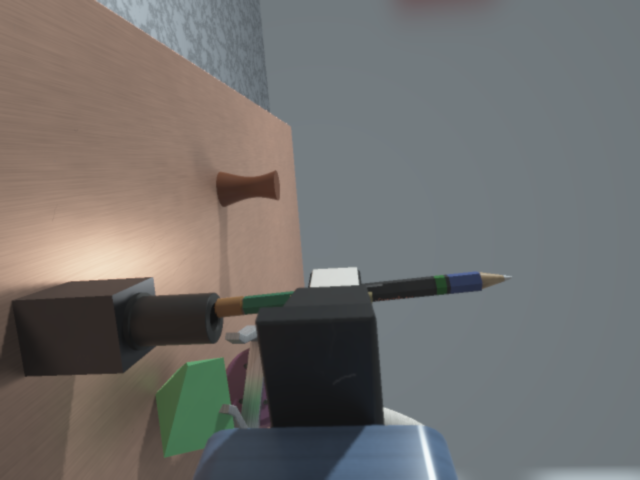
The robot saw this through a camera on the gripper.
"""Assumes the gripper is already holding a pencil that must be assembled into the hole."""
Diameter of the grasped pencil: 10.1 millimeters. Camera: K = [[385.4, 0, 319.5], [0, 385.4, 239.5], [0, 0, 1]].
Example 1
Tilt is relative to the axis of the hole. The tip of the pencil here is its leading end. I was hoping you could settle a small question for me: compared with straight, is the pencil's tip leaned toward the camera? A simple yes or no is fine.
No

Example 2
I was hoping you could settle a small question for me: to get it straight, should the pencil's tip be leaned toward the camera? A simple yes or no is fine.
Yes

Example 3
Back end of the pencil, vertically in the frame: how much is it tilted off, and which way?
3°, up

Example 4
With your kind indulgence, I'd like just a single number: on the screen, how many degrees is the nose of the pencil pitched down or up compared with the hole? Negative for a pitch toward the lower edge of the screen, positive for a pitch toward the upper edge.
-3°

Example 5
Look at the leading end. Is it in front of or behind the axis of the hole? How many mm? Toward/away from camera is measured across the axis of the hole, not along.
in front, 3.7 mm

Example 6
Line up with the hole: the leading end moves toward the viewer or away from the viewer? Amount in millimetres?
away, 3.7 mm

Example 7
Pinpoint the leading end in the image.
(217, 308)

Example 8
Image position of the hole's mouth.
(215, 317)

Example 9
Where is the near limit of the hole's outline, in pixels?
(210, 318)

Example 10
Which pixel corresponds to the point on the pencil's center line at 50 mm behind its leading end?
(311, 298)

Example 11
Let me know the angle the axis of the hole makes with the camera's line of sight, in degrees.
70 deg

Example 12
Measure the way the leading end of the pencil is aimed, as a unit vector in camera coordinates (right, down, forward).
[-0.99, 0.12, 0.10]

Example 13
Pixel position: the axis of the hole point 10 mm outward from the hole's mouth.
(233, 316)

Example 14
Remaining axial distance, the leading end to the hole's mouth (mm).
2.6 mm

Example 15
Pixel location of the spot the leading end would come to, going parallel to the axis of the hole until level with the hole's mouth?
(212, 308)

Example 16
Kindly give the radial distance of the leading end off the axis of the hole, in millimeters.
6.1 mm
